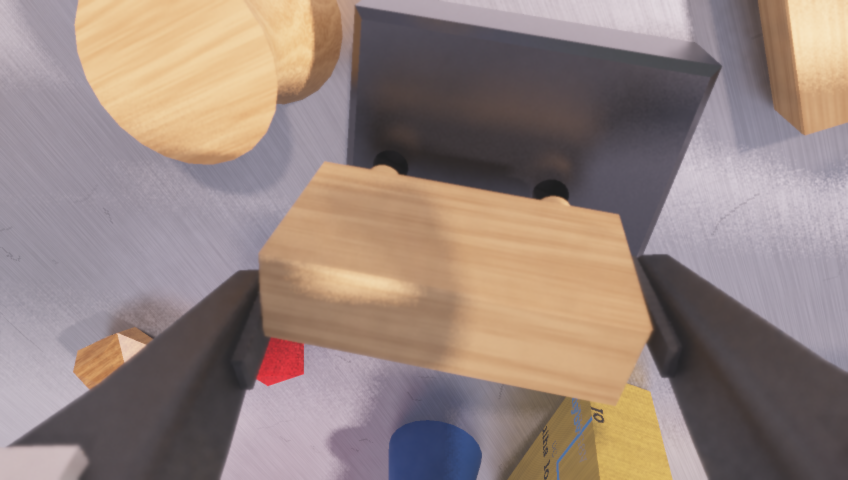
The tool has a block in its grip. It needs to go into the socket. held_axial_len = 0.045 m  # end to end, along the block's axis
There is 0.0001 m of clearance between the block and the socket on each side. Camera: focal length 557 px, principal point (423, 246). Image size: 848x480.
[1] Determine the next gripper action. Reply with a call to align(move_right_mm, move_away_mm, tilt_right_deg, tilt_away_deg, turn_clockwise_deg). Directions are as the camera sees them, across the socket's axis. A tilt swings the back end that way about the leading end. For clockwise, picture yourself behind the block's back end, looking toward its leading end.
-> align(-0.1, 0.0, 0, 0, 0)
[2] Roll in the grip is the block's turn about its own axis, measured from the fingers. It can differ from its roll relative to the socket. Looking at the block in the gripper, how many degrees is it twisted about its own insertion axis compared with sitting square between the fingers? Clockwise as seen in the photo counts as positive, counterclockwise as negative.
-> 11°
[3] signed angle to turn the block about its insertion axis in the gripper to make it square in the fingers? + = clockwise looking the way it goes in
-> -11°
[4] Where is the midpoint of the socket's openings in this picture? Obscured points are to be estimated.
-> (469, 181)
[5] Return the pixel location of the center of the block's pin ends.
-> (467, 196)
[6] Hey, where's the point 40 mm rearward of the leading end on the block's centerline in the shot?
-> (446, 314)
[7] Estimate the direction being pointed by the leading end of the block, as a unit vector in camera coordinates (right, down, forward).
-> [0.15, -0.54, 0.83]
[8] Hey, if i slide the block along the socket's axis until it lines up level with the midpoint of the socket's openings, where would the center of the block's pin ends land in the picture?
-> (470, 181)
